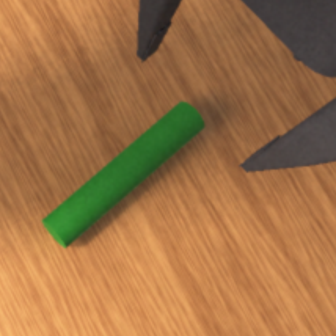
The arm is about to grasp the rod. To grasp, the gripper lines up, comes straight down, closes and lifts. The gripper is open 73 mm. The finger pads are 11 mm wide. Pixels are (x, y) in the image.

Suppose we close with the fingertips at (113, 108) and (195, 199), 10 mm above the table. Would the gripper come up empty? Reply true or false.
false
